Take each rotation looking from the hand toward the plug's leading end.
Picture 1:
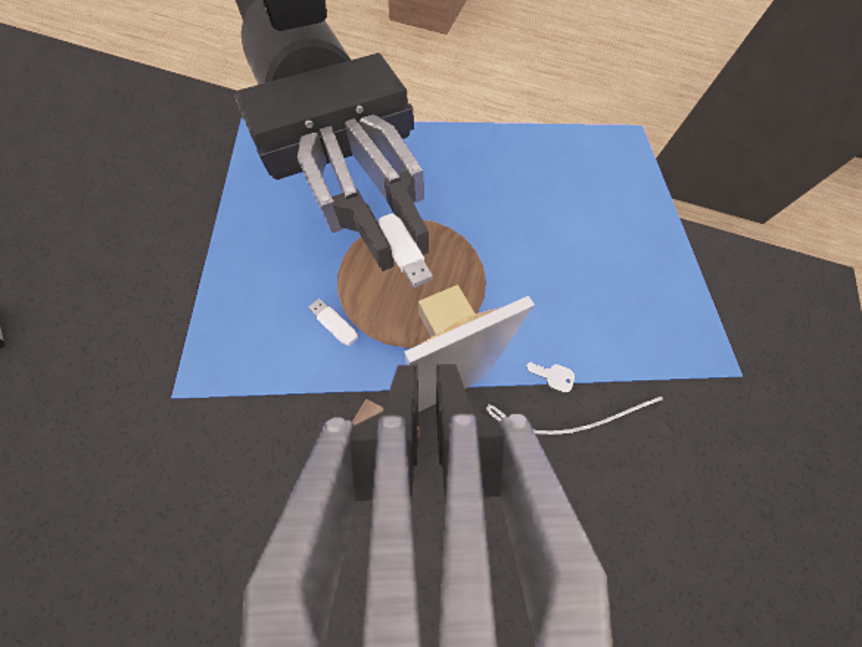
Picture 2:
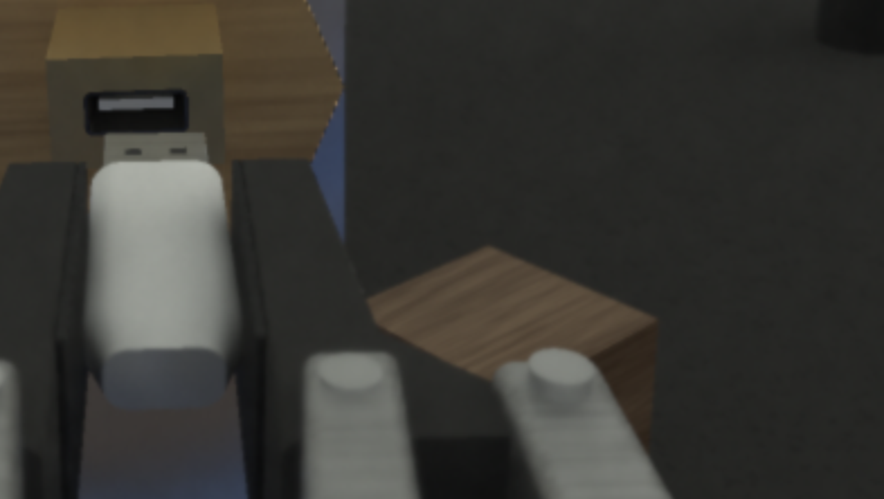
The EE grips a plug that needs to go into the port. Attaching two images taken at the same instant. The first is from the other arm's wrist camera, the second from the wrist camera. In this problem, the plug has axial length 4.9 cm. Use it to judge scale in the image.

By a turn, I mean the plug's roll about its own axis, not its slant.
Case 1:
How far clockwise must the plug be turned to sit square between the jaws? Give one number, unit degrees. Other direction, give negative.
0
